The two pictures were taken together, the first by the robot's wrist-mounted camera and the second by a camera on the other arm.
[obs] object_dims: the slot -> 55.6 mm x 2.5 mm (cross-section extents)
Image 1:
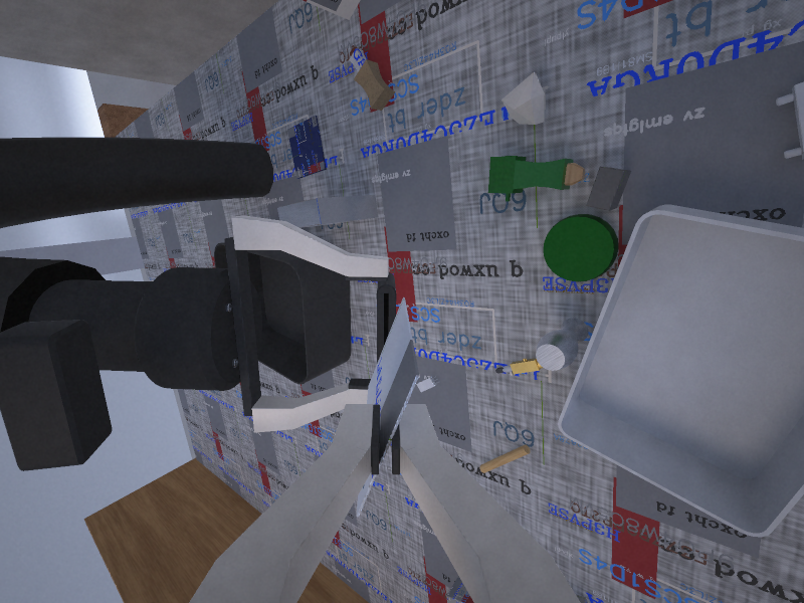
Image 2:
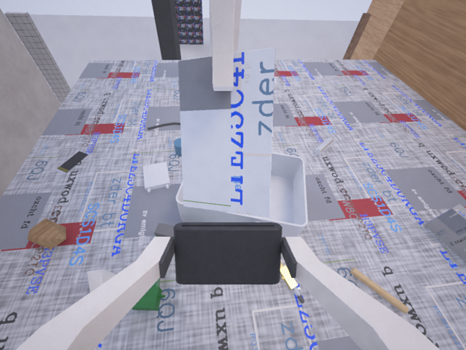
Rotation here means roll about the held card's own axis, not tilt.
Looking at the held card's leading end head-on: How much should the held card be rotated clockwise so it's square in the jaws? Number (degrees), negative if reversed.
+20

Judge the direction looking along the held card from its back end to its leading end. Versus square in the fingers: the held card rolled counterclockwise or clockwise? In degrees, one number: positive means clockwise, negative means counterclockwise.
+20

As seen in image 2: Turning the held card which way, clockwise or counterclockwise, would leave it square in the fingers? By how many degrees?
Counterclockwise, 20°

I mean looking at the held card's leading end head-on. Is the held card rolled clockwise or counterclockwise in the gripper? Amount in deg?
Counterclockwise, 20°
